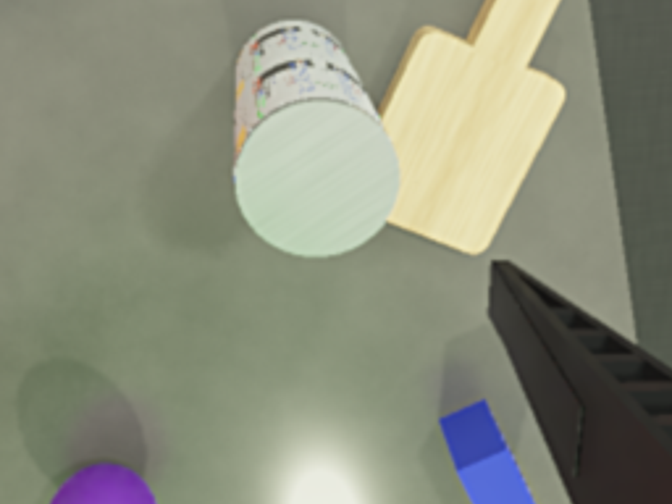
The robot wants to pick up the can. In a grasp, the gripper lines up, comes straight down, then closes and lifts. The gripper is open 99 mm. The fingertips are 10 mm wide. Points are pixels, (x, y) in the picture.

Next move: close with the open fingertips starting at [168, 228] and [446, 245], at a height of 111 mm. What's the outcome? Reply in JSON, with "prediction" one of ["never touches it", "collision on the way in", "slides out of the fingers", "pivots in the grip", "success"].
{"prediction": "slides out of the fingers"}
